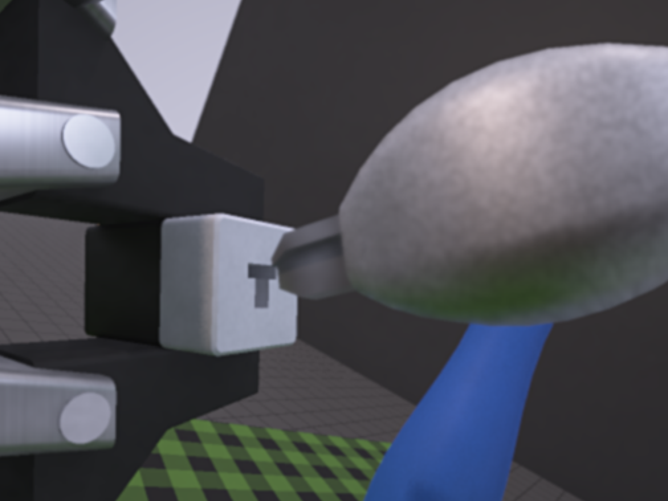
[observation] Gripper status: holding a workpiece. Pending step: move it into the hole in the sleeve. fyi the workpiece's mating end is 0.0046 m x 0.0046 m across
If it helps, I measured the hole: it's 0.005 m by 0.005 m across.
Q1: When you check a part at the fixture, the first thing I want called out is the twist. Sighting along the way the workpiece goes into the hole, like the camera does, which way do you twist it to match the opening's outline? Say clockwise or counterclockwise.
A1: counterclockwise

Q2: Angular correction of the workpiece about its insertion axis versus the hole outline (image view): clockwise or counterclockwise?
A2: counterclockwise

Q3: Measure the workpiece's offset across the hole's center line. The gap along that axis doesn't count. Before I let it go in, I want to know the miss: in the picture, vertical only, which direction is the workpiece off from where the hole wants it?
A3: Up

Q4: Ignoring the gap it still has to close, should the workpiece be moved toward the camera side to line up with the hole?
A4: No

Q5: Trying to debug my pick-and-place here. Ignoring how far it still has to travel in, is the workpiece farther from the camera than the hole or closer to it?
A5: Closer

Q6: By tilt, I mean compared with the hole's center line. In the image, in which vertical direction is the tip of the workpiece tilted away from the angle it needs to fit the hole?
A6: Down
